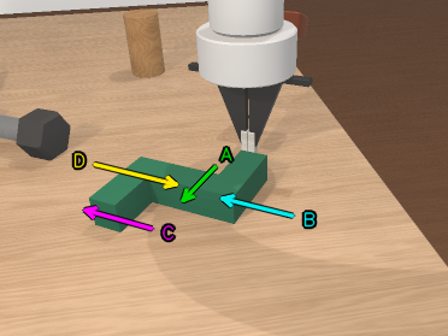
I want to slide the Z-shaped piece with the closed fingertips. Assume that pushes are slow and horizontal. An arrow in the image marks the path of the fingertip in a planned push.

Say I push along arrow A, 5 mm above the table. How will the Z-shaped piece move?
It slides along with almost no turn.
